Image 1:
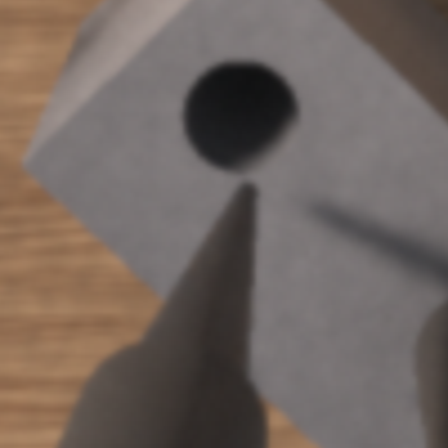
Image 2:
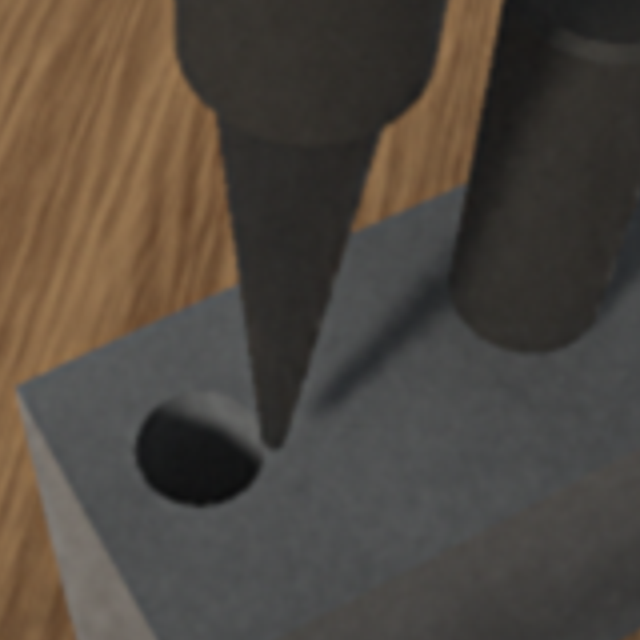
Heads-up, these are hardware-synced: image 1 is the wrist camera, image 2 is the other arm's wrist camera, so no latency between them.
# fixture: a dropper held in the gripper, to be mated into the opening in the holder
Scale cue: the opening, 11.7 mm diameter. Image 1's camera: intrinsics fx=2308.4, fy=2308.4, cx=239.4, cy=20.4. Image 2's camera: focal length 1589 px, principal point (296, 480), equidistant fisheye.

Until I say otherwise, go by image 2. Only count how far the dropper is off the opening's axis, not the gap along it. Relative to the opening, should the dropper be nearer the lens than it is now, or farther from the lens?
Farther

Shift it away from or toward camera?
Away

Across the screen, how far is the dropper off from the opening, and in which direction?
6 mm to the right

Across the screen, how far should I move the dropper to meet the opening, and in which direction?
6 mm to the left

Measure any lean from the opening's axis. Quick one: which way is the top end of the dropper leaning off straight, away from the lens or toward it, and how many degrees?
Toward the lens, 5°
